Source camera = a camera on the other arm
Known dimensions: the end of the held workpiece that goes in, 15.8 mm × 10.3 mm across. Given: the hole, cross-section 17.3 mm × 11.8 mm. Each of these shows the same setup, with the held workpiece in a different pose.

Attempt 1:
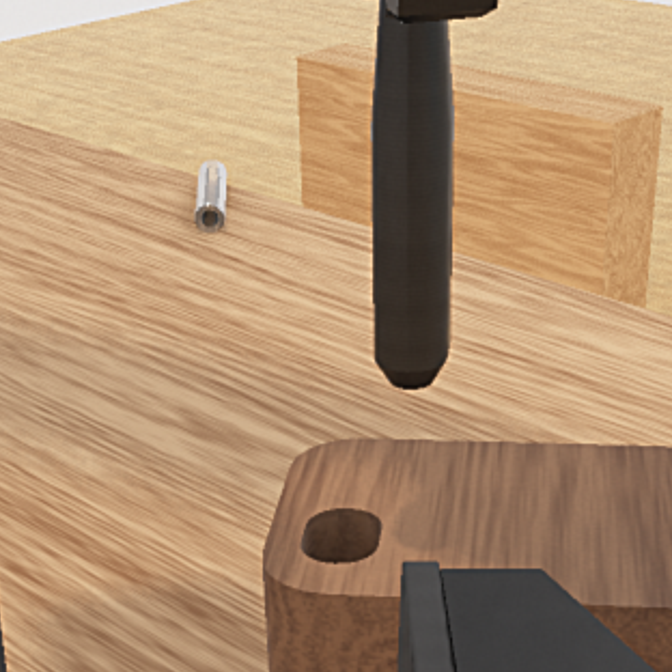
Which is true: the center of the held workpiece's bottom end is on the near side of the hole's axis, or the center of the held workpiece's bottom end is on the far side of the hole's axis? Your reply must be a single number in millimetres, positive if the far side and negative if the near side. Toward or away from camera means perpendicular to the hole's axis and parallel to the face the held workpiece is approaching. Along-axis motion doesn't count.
-2.0
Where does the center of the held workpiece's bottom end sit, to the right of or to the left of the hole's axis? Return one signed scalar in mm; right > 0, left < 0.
+10.7
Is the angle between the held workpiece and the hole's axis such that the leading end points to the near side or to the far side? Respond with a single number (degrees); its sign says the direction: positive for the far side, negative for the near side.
0.0
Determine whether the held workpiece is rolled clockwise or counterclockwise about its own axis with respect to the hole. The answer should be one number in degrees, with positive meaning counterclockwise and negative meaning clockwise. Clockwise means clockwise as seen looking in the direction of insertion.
-0.4
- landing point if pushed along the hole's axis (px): (412, 540)
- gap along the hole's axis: 26.6 mm

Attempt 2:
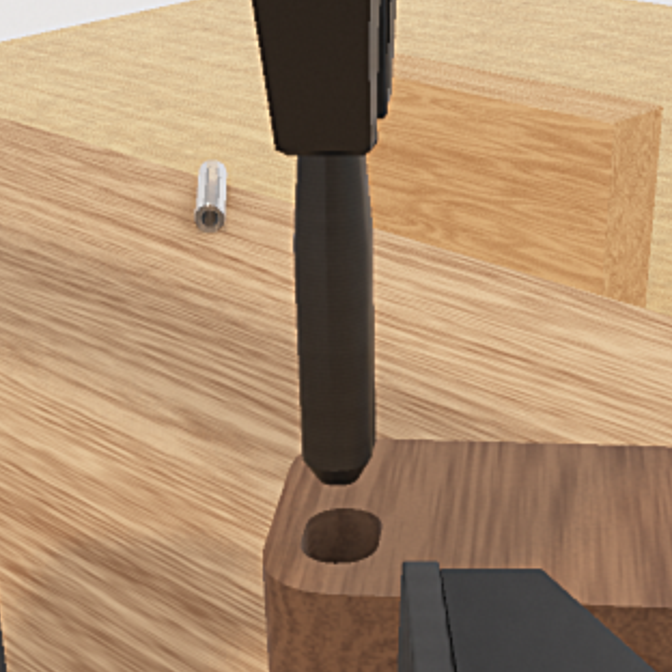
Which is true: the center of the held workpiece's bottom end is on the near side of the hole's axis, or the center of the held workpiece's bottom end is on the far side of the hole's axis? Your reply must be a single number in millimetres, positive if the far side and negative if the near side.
0.0
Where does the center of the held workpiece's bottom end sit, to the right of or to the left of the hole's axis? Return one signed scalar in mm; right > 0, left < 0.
0.0
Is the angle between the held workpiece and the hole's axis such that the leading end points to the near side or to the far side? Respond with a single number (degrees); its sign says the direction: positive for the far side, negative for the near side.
0.0
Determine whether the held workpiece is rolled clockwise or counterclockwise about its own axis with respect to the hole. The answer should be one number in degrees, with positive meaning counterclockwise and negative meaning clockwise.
0.0
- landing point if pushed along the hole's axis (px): (341, 535)
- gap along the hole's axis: 10.8 mm

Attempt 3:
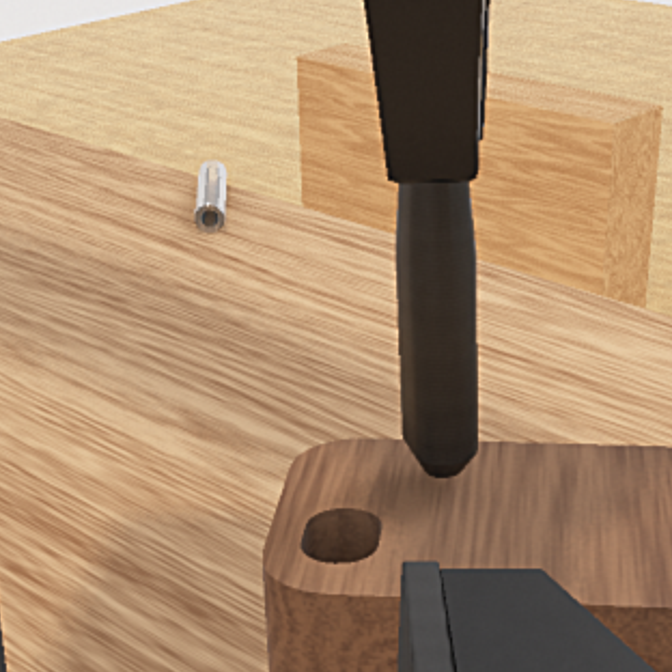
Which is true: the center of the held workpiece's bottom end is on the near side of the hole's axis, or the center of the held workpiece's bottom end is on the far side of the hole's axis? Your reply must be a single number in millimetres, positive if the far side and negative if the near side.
+17.7
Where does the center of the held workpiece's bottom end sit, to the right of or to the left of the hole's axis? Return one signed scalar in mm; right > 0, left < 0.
+15.4
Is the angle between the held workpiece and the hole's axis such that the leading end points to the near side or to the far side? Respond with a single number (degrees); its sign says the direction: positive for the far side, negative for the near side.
+2.6
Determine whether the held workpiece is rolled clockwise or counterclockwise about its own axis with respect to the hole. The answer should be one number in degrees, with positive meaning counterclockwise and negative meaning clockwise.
+22.0
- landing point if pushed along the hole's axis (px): (439, 480)
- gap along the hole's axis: 3.0 mm

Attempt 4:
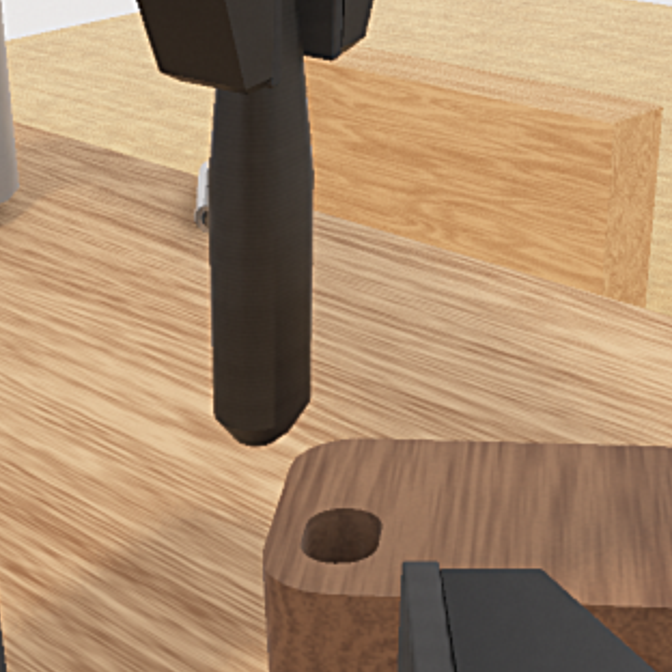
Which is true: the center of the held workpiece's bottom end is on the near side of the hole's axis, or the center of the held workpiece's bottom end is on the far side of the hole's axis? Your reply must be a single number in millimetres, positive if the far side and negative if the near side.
-9.5
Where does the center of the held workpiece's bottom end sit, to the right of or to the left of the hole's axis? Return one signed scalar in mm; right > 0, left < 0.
-10.8
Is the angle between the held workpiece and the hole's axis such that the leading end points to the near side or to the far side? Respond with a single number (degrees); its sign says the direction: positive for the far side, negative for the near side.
+2.5
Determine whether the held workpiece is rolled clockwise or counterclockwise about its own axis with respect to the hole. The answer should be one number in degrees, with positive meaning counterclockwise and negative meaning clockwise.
-25.1
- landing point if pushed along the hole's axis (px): (270, 569)
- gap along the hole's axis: 22.3 mm
